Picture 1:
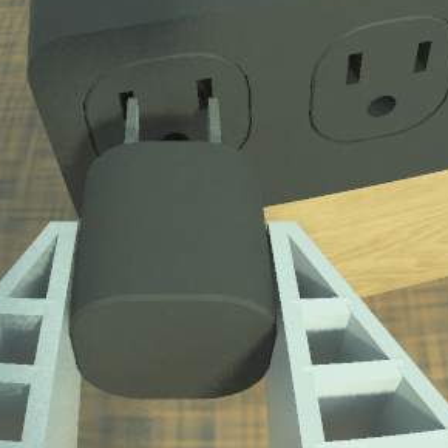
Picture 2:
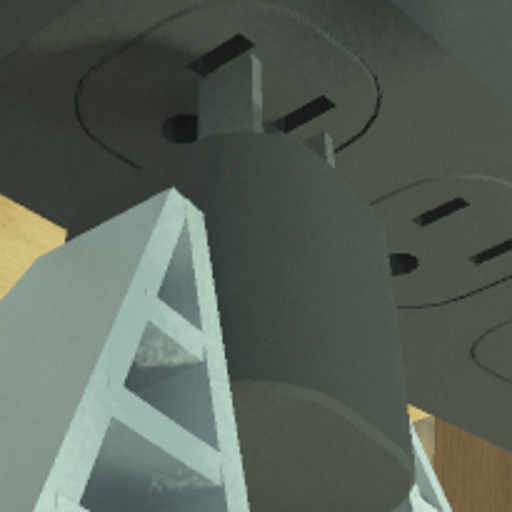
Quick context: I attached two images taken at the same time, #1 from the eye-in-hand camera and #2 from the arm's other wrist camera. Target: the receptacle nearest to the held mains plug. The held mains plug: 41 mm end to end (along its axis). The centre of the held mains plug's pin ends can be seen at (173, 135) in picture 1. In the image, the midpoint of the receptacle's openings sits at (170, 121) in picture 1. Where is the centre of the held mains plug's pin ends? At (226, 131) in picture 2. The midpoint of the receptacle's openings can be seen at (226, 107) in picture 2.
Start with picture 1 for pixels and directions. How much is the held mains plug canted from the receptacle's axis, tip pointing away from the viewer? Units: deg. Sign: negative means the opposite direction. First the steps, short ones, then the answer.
Tip at (173, 135)
30 mm back along its center line: (173, 284)
If it were straight, that would be at (200, 295)
The difference has a component of 12.4 px toward the viewer
At about 3.3 px/mm, that's 12.4 / 3.3 = 3.8 mm
Its back end leans asin(3.8 / 30) = 7° that way, so its tip points away from the viewer
So: +7
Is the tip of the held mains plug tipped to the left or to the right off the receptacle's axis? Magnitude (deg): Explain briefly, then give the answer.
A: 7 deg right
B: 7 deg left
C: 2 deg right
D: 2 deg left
Tip at (173, 135)
30 mm back along its center line: (173, 284)
If it were straight, that would be at (200, 295)
The difference has a component of 25.2 px to the left
At about 7.29 px/mm, that's 25.2 / 7.29 = 3.5 mm
Its back end leans asin(3.5 / 30) = 7° that way, so its tip points to the right
So: A
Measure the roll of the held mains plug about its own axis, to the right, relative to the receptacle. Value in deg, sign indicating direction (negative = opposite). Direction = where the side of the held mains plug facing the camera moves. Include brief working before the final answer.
Across its tip, its midline runs from (130, 135) to (215, 135)
Matched to the receptacle, that would run from (130, 138) to (215, 131)
So it's rolled about 6° to the right
So: +6
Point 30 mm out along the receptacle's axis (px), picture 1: (197, 276)
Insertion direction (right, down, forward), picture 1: [-0.13, -0.69, 0.71]
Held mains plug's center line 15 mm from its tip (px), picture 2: (226, 241)
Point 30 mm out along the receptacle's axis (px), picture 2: (222, 371)
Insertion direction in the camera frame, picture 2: [0.01, -0.74, 0.68]
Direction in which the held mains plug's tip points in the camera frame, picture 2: [0.00, -0.61, 0.79]
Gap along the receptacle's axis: 3.1 mm
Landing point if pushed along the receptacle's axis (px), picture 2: (226, 107)
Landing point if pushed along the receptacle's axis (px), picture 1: (170, 121)
